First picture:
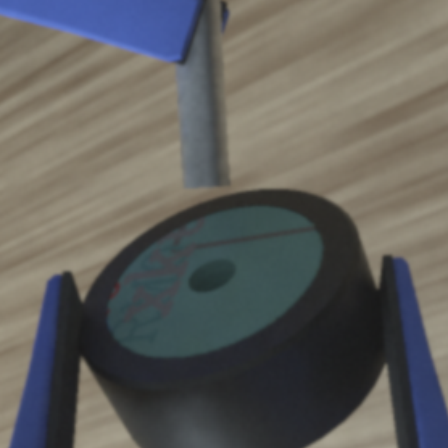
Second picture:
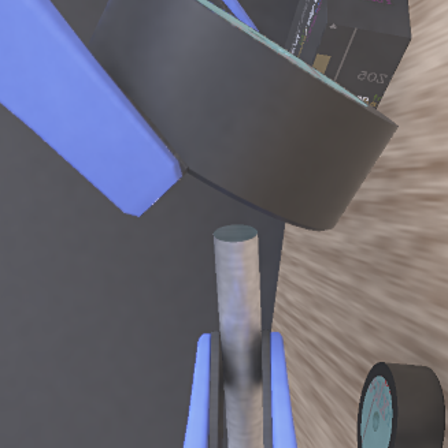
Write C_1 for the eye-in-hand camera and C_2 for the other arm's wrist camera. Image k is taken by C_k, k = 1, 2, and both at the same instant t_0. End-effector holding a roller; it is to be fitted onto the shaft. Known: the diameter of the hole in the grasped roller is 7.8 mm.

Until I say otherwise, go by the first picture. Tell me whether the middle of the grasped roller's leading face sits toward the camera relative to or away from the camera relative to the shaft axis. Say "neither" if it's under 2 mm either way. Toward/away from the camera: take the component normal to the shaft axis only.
Toward
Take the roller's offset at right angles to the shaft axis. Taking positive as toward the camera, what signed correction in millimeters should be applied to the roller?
-3.8 mm
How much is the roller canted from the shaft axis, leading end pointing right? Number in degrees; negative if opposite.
-17.9
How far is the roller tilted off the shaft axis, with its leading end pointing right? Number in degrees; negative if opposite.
-17.9
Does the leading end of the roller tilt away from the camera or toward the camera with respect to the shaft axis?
Toward
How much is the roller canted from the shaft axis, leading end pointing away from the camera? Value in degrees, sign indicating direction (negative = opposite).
-28.8
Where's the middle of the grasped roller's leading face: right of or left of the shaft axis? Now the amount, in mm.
0.0 mm
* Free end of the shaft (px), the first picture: x=206, y=187
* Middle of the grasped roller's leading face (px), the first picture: x=212, y=275
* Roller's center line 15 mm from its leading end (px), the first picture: x=244, y=345
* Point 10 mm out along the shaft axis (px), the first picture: x=210, y=251
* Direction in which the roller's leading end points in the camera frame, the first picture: [-0.33, -0.74, -0.59]
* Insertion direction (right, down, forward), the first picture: [-0.05, -0.99, -0.15]
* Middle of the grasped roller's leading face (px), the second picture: x=209, y=152
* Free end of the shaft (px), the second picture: x=235, y=233
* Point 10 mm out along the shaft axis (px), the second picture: x=232, y=174
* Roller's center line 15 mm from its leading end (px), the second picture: x=257, y=66
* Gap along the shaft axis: 13.3 mm
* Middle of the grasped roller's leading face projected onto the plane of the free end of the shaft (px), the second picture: x=214, y=230
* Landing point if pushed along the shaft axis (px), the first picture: x=206, y=187
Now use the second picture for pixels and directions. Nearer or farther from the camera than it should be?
farther
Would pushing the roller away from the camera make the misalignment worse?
Yes
